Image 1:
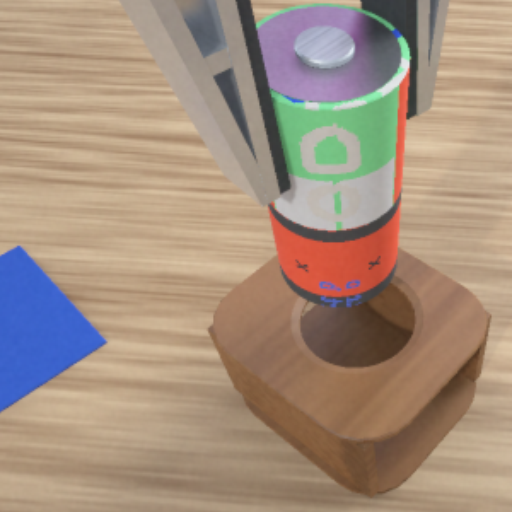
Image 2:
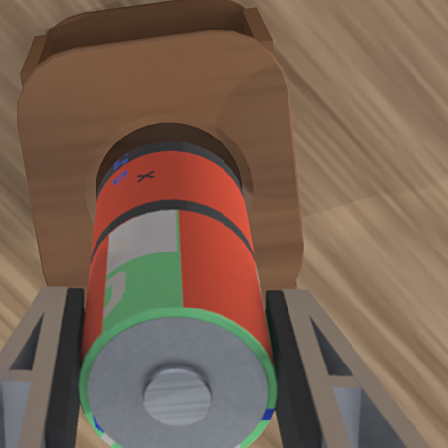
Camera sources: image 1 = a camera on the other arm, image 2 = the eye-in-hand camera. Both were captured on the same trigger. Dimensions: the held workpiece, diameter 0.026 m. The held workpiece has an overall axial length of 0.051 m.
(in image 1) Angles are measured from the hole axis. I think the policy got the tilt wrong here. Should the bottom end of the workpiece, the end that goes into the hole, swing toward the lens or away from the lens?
toward
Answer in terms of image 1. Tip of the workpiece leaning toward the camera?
No
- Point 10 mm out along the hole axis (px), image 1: [354, 290]
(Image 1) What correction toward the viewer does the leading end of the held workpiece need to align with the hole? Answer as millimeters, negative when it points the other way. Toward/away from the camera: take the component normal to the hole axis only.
3.5
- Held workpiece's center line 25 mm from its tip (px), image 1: [333, 175]
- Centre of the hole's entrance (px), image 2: [168, 193]
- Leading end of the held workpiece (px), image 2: [170, 207]
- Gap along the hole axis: 16.9 mm
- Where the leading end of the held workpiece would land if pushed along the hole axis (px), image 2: [168, 172]
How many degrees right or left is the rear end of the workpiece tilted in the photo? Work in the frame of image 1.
3° right.
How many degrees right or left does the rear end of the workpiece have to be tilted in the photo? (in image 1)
3° left.
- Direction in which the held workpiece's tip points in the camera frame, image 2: [0.08, -0.38, 0.92]
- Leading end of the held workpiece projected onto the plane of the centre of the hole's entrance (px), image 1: [345, 307]
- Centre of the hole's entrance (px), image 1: [357, 317]
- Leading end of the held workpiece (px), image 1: [338, 260]
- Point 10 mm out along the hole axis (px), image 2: [169, 214]
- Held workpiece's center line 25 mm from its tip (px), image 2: [172, 286]
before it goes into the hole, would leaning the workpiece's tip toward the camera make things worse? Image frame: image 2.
yes
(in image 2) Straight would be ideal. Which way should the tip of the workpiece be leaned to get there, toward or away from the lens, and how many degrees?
Away from the lens, 5°
